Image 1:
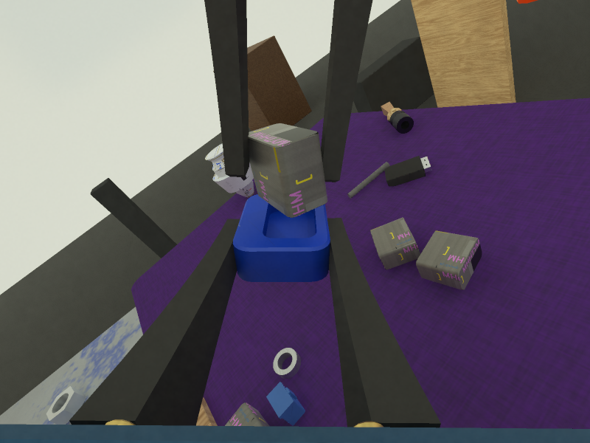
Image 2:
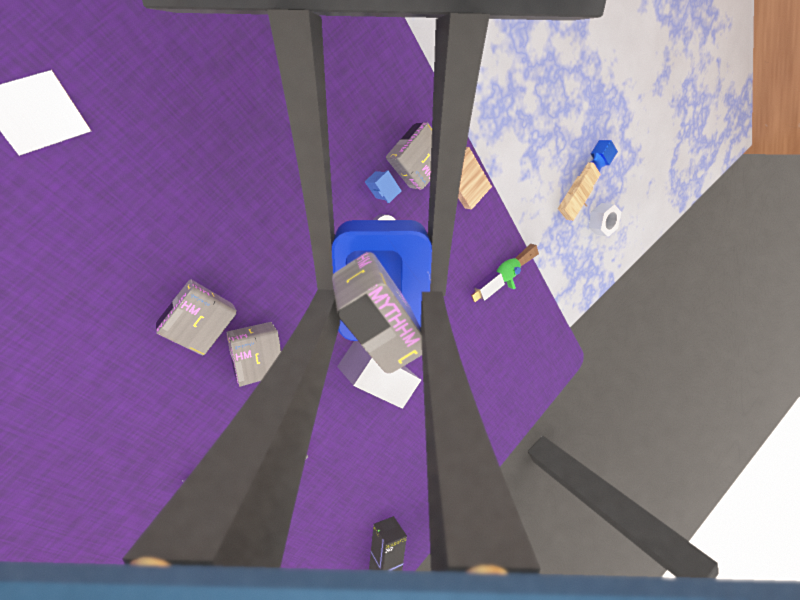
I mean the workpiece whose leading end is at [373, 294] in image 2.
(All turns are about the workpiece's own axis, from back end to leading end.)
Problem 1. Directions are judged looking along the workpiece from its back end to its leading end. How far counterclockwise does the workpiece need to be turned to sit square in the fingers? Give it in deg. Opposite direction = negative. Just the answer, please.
-31
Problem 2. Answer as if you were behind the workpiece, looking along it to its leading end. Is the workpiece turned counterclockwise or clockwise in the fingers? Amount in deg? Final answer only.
31° counterclockwise
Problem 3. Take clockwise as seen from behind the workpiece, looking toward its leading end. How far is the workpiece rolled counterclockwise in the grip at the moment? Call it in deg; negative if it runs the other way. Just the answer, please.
31
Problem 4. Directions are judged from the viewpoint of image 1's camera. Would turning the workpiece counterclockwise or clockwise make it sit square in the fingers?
Clockwise
